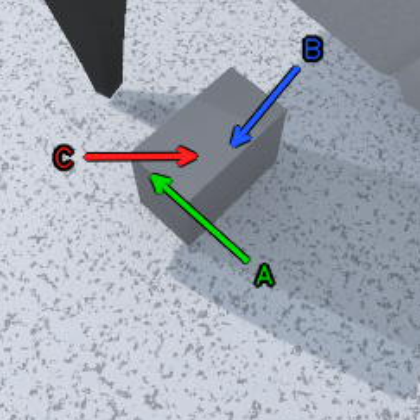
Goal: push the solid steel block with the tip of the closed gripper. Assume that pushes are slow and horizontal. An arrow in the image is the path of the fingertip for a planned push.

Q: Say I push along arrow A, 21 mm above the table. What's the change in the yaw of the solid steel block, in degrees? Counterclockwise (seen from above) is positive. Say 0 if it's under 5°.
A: -41
